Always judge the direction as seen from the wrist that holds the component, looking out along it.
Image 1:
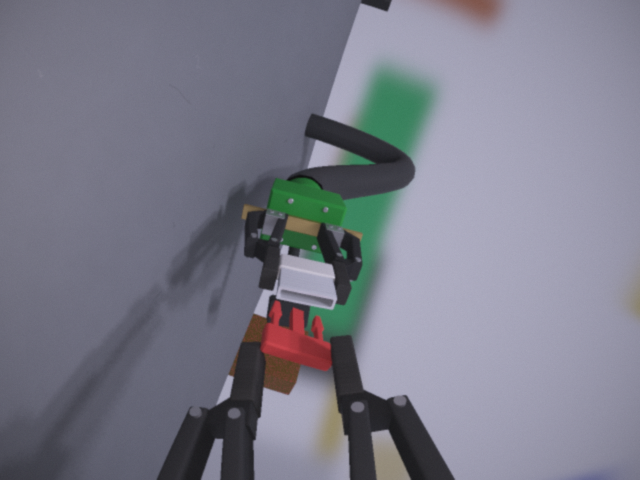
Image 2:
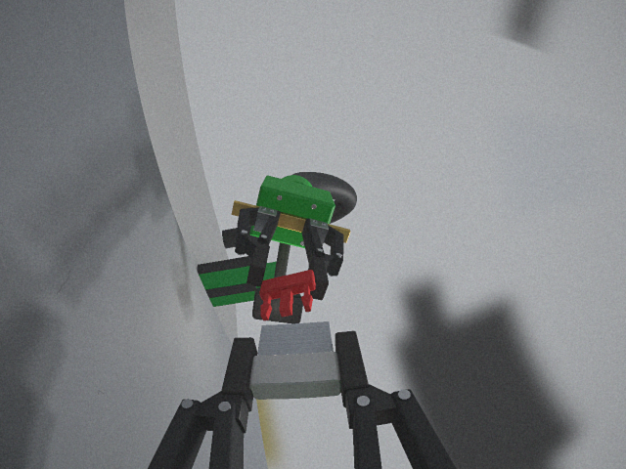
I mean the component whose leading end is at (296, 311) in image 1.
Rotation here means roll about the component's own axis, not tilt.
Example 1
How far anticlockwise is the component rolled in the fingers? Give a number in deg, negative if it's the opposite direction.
-30
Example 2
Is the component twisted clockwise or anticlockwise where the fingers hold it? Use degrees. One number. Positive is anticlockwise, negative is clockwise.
-30
